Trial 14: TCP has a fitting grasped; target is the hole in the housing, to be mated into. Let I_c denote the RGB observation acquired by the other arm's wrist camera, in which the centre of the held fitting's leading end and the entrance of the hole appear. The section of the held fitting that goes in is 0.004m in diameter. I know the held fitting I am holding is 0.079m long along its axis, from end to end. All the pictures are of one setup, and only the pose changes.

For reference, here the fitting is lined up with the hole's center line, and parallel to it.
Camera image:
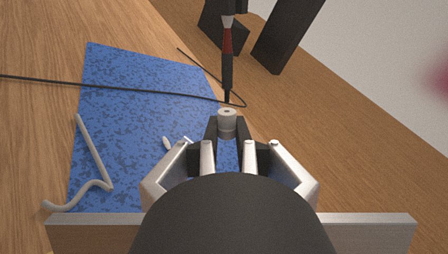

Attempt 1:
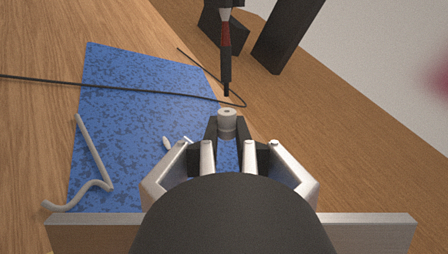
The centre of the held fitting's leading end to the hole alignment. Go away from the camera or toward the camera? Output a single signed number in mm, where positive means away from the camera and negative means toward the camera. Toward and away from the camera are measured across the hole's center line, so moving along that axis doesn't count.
-2.6
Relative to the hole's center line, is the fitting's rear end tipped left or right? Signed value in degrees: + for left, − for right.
1
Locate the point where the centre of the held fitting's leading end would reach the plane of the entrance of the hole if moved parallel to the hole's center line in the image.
(226, 109)

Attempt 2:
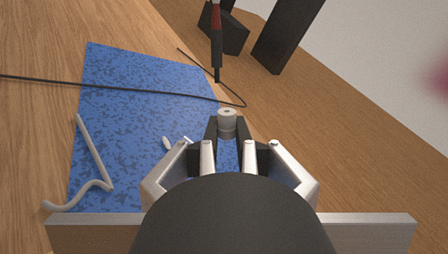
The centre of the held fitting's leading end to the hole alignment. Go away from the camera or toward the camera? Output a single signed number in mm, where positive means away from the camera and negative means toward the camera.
-3.0
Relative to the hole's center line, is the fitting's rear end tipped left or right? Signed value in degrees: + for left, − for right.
0
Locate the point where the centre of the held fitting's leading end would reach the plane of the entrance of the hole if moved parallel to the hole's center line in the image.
(217, 109)

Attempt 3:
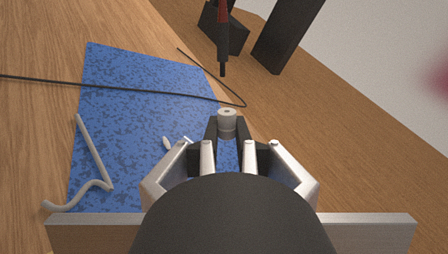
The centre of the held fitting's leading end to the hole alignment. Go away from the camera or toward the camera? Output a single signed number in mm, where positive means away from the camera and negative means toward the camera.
-2.7
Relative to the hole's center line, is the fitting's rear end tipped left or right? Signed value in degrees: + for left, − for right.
0
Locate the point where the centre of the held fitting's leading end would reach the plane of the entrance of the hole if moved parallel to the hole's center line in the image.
(222, 109)

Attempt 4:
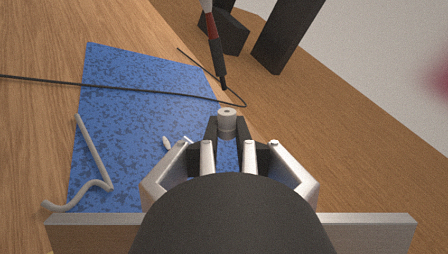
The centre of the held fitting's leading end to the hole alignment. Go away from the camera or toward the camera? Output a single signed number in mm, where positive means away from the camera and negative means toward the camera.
1.2
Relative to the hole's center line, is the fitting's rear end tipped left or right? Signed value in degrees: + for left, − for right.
11
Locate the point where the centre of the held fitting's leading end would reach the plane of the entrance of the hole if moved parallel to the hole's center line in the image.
(224, 111)

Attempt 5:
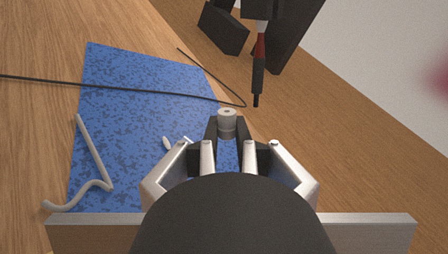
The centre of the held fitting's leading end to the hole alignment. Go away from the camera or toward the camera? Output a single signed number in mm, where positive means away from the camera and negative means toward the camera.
2.3
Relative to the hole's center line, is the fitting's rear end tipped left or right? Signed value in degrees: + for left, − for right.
0
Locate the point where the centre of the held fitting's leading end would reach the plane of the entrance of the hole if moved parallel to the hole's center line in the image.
(255, 113)

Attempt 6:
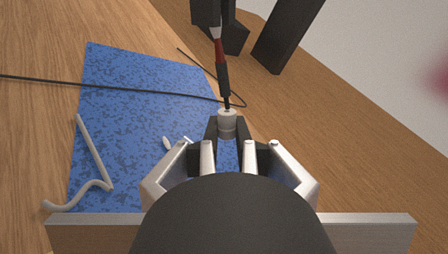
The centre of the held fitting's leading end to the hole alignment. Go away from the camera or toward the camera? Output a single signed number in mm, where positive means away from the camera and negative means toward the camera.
1.9
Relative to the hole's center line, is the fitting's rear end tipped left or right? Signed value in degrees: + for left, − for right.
8
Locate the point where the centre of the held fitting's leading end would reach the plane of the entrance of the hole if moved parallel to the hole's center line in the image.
(227, 112)

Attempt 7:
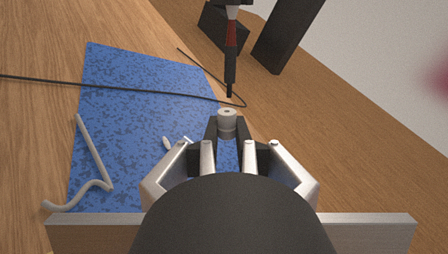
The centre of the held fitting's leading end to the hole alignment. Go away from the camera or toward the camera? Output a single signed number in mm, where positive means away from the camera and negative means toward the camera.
4.0
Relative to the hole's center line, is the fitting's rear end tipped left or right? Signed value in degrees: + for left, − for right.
-1
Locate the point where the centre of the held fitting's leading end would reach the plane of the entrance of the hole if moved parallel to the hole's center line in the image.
(228, 113)
